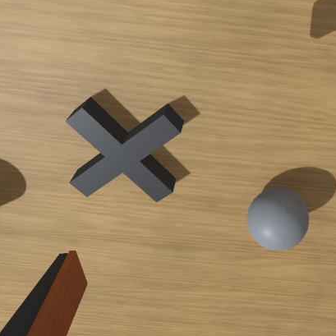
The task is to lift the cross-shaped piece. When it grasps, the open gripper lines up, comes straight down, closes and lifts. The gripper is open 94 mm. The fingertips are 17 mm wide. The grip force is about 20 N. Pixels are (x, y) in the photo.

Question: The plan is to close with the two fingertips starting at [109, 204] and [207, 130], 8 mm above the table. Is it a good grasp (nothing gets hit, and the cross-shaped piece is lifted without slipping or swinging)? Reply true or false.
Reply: true
